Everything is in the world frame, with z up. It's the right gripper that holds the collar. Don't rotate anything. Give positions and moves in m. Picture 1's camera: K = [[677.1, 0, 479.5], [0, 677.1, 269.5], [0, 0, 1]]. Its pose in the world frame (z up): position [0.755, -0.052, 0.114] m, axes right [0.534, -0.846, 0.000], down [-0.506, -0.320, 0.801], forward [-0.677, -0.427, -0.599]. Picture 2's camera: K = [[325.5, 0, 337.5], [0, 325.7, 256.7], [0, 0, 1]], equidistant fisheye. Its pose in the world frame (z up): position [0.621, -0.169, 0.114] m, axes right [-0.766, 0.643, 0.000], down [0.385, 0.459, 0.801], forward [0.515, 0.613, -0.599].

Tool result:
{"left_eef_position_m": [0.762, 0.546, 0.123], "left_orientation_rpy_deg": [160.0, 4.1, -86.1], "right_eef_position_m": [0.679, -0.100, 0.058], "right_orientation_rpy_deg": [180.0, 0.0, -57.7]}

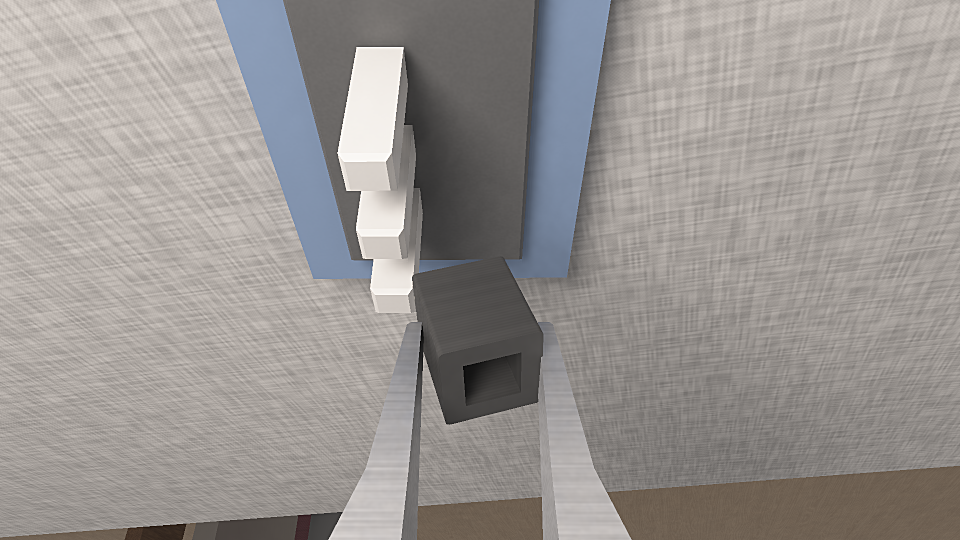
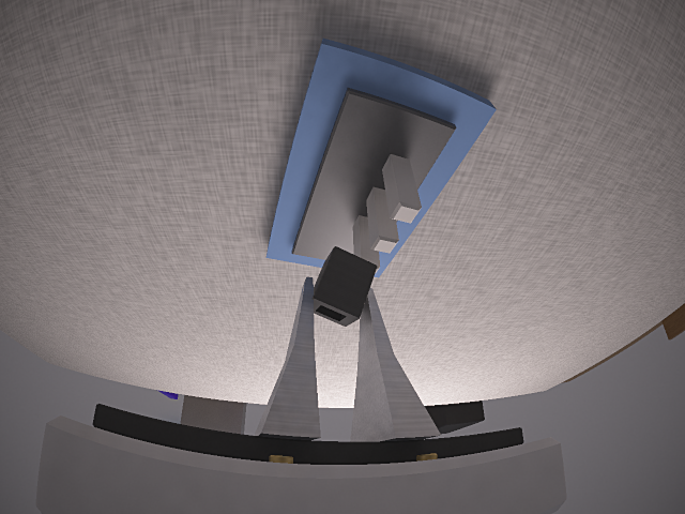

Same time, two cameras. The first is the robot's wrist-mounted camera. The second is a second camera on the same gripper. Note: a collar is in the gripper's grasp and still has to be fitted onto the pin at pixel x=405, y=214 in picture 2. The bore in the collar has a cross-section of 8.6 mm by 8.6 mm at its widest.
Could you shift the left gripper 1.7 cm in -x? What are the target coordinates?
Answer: [0.745, 0.546, 0.123]
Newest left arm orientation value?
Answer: [160.0, 4.1, -86.1]
